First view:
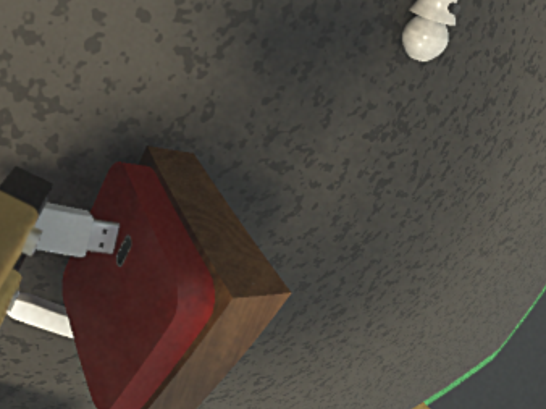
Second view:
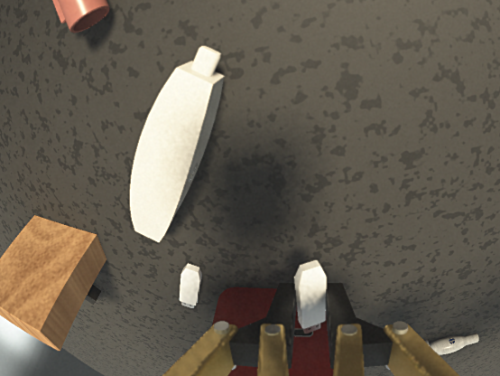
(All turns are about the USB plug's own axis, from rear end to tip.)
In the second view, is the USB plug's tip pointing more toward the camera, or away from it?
Away

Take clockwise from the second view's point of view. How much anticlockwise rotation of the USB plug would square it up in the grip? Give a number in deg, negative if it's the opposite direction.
-24
